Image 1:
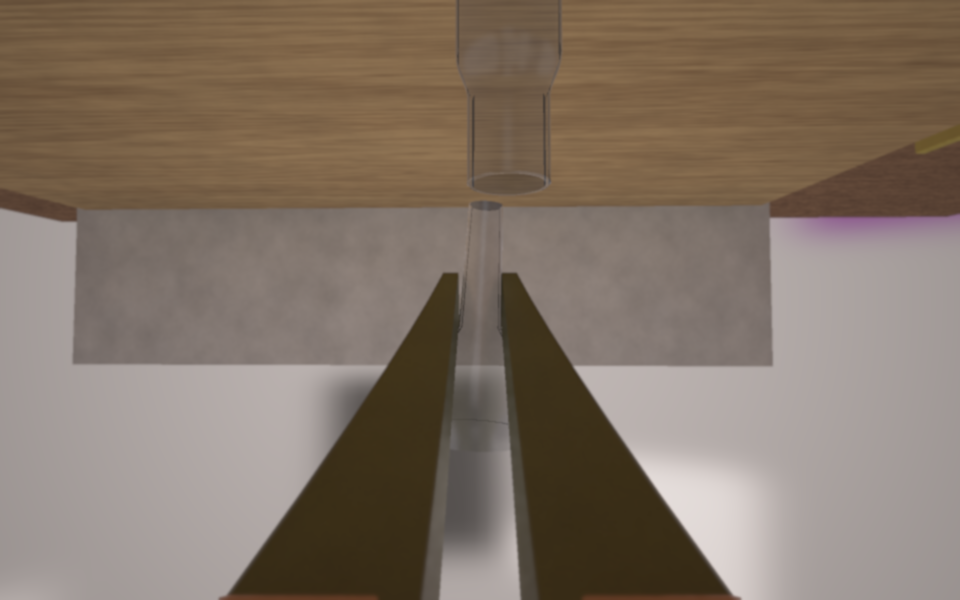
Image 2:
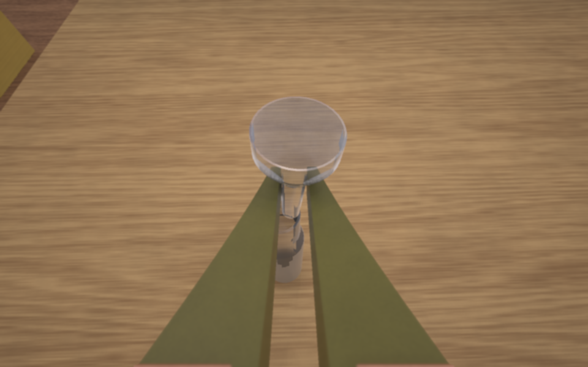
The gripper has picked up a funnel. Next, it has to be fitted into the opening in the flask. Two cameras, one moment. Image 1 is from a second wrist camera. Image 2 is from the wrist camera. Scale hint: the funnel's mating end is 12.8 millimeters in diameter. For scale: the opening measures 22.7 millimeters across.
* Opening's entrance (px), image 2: [279, 213]
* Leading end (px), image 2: [290, 210]
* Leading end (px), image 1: [486, 204]
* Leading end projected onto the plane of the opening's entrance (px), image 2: [290, 215]
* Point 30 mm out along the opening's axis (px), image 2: [276, 189]
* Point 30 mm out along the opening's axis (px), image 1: [508, 282]
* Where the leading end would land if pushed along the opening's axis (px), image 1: [486, 184]
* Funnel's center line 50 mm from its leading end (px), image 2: [295, 160]
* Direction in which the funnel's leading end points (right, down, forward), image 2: [-0.05, 0.52, 0.85]
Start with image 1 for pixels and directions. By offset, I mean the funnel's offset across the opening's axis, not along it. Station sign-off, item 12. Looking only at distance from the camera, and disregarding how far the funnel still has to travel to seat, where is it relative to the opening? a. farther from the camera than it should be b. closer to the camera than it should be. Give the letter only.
b
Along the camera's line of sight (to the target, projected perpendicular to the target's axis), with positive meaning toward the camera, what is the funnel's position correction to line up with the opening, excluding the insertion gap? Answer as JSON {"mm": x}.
{"mm": -1.2}
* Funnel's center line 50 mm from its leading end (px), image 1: [477, 369]
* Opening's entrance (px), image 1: [508, 184]
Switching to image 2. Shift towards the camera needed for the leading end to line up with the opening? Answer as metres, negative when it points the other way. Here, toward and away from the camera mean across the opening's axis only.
-0.0015
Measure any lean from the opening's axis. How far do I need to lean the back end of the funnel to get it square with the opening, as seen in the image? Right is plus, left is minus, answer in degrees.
-3°
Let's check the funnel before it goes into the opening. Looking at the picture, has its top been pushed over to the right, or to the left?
Right
